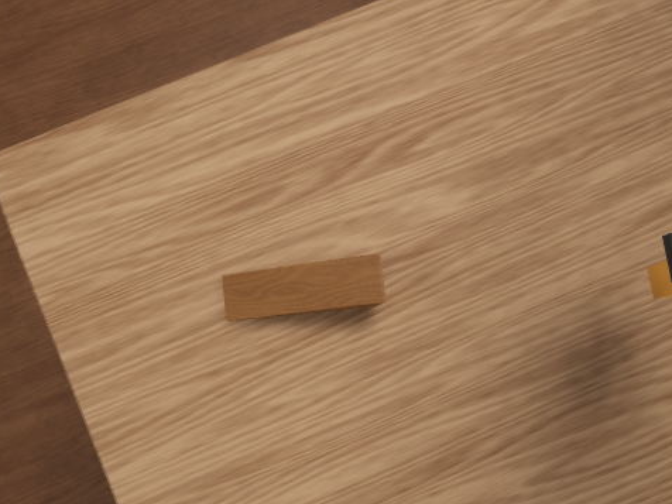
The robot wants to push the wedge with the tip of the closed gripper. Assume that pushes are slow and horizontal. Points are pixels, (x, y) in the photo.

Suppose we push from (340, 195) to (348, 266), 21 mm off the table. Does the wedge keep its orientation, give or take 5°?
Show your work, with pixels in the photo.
In the photo, it goes mostly down.
The center of mass is at (321, 287).
The push's line passes right of the center of mass.
Pushing down, right of the center of mass, turns it clockwise.
Answer: No
